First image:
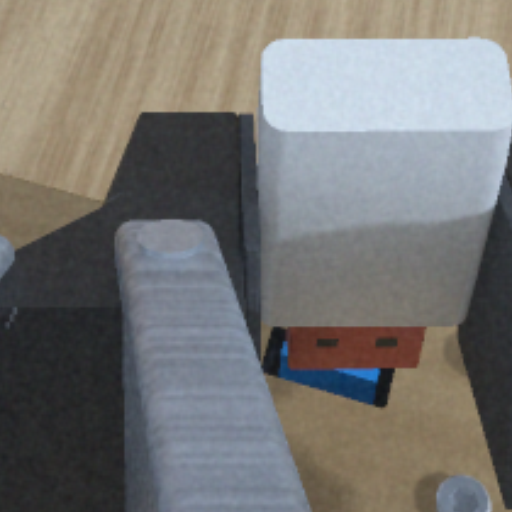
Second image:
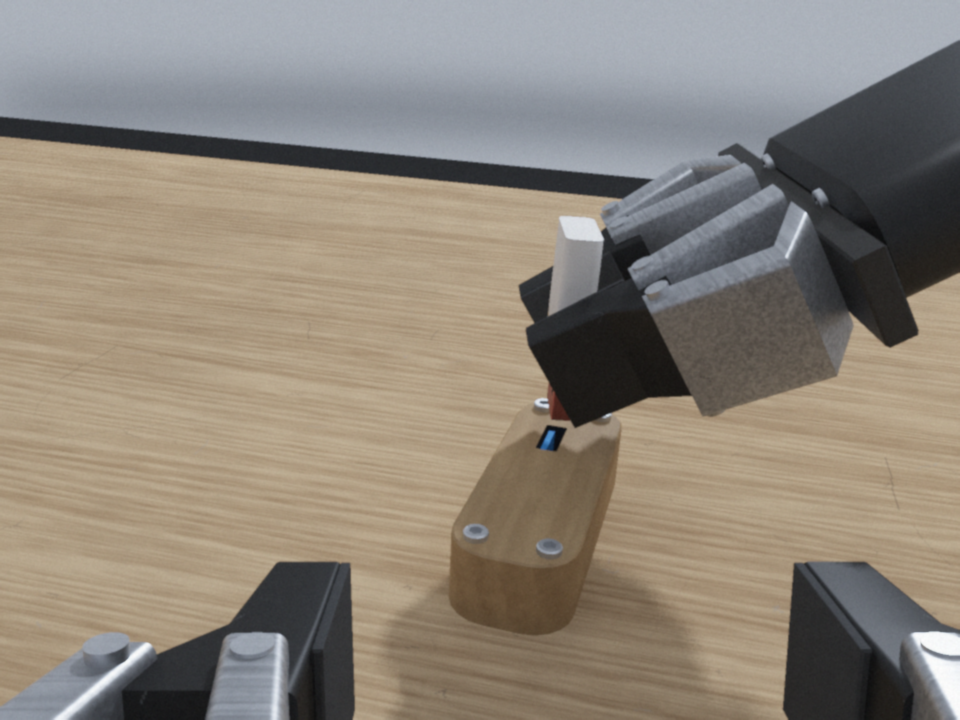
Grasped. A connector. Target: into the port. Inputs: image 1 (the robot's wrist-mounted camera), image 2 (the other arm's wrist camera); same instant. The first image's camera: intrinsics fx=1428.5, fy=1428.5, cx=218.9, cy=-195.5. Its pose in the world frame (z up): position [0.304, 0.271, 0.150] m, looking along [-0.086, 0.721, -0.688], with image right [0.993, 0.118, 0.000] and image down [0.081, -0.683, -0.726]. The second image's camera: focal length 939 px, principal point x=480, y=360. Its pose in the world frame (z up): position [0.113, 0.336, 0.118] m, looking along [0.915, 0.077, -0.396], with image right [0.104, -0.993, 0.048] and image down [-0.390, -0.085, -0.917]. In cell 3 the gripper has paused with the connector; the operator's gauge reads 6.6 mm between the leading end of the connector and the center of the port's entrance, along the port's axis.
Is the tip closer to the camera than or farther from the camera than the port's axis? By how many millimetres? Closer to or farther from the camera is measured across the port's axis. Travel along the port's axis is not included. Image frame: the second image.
Farther, 2 mm
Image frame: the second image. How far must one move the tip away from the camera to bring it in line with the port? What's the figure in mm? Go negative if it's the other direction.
-2
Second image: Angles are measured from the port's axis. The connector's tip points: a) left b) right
a
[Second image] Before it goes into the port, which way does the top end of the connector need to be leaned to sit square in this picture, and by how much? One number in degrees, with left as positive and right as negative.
2°
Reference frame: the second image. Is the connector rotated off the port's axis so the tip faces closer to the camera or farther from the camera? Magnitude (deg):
0°
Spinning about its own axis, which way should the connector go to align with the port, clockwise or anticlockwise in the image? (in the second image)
It should go clockwise.
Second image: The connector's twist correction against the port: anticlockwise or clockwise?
The twist correction is clockwise.
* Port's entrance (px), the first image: x=328, y=366
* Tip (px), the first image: x=351, y=346
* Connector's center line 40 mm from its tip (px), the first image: x=383, y=107
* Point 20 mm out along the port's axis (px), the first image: x=340, y=261
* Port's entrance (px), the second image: x=551, y=437
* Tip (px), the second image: x=558, y=409
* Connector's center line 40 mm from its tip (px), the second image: x=579, y=241
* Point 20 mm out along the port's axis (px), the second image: x=558, y=358
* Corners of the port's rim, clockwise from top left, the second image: x=547, y=424, x=567, y=428, x=556, y=452, x=535, y=448
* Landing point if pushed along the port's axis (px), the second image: x=556, y=434
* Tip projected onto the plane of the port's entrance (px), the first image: x=347, y=378
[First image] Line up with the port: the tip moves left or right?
Left
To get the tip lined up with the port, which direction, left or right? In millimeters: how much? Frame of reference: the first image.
Left, 2 mm
